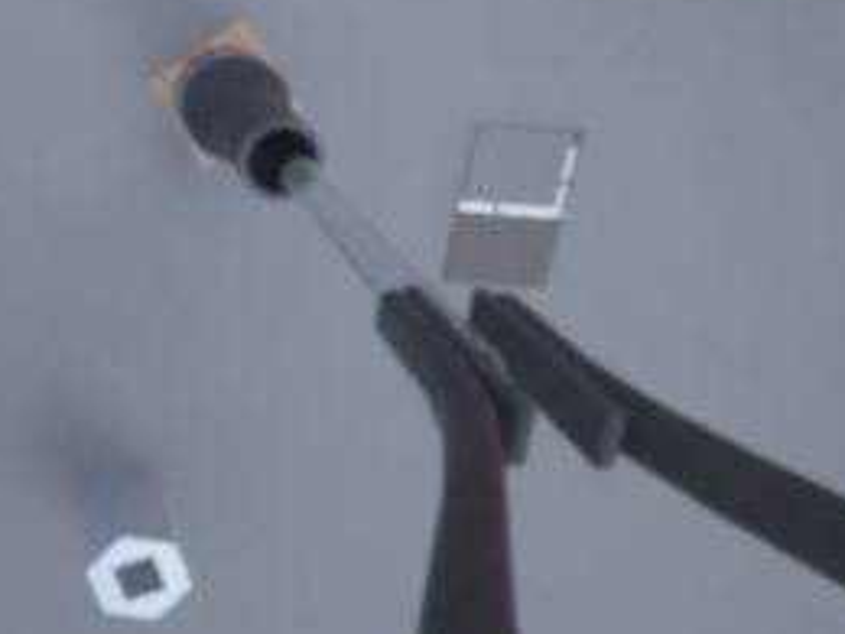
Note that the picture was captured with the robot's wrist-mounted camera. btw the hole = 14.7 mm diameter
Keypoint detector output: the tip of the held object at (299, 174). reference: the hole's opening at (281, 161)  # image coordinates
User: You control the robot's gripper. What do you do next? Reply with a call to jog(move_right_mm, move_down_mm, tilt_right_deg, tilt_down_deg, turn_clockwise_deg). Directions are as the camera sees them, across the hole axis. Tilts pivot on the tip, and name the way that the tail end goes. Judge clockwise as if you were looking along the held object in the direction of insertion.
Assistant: jog(-2.4, -1.3, 0, 0, 0)
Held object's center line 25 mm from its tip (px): (337, 217)
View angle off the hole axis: 22 deg
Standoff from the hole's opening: 5 mm
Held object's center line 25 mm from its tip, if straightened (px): (337, 216)
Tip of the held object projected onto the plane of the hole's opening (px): (292, 166)
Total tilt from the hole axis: 0 deg
